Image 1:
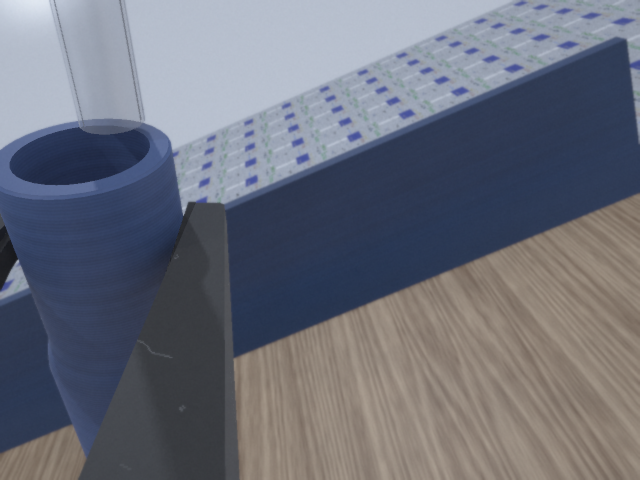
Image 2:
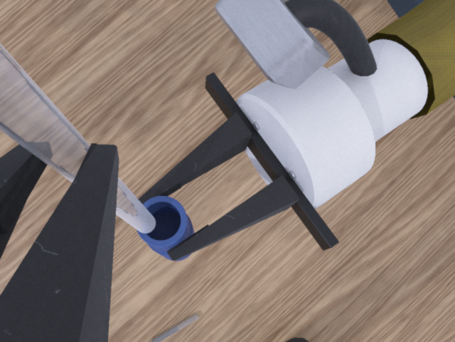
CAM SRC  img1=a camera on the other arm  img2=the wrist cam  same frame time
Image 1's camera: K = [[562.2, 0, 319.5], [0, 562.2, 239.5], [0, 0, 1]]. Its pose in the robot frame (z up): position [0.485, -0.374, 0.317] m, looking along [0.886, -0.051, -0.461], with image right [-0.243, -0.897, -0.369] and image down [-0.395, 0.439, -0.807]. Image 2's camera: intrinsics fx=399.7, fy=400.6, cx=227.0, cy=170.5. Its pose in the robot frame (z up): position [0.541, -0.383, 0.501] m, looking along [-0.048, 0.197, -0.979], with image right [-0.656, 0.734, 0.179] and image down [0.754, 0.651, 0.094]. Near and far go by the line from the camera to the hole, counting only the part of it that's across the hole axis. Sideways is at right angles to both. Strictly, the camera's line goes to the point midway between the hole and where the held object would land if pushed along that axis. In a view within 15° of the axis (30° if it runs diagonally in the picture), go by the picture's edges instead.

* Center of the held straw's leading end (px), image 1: [112, 121]
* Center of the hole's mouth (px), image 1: [81, 152]
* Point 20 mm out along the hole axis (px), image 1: [43, 9]
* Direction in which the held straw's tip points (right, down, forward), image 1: [-0.02, 0.82, 0.57]
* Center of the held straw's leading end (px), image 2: [145, 223]
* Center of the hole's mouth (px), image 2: [161, 220]
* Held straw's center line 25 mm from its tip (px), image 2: [136, 214]
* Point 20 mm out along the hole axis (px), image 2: [156, 214]
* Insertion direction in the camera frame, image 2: [-0.05, 0.27, 0.96]
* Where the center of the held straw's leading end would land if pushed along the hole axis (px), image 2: [146, 223]
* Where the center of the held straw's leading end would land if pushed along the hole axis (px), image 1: [115, 132]

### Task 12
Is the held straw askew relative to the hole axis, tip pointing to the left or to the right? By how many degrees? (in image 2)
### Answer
1 degree right

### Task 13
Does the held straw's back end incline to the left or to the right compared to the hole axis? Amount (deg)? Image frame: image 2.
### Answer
1 degree left

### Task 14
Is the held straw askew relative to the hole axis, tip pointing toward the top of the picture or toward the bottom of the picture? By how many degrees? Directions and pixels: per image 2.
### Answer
0 degrees

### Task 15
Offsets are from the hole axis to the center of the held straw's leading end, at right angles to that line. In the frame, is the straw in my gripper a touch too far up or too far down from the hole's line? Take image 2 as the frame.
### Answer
down

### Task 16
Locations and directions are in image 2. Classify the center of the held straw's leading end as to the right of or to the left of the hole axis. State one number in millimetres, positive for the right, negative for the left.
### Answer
-7

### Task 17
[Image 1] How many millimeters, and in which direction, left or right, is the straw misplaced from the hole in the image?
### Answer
5 mm, right

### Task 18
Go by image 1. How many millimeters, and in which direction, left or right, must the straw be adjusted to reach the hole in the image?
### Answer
5 mm, left
